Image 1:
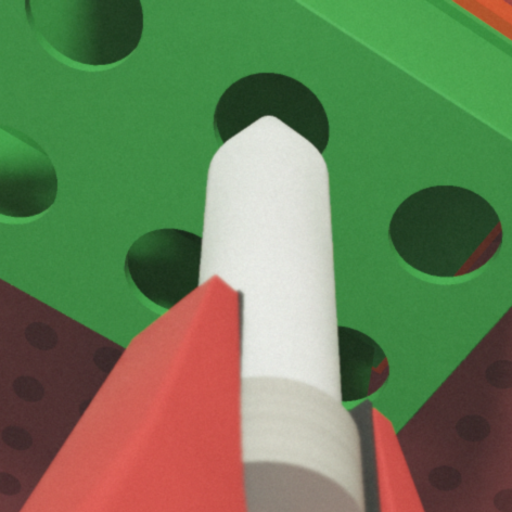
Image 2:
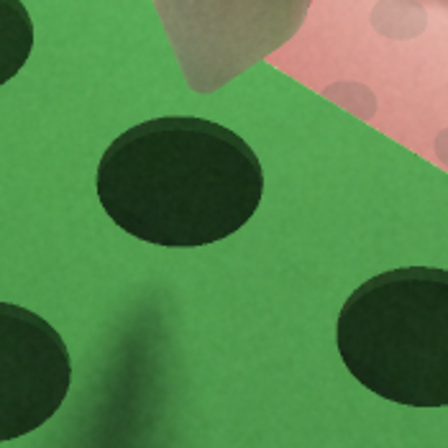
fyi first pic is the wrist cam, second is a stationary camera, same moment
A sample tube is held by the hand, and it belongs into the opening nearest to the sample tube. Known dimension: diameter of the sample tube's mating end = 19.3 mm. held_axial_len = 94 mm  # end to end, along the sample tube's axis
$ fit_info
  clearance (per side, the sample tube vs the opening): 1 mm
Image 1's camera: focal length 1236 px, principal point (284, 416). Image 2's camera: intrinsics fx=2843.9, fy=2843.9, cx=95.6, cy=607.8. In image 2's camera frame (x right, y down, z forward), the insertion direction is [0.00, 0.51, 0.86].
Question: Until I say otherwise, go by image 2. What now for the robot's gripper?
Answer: Swing the sample tube's tail end 9° to the left and 4° away from the viewer, pivoting on its tip. Move the sample tube 2.5 mm to the left and 5.9 mm toward the viewer. Then slide it straight in.
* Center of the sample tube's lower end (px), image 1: (268, 129)
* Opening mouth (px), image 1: (271, 128)
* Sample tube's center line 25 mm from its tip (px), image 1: (267, 208)
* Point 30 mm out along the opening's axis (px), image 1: (240, 209)
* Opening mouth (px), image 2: (179, 180)
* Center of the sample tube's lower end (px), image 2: (203, 77)
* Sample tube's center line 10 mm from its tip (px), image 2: (218, 28)
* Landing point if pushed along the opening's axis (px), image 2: (200, 145)
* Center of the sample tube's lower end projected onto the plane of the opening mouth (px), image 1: (280, 97)
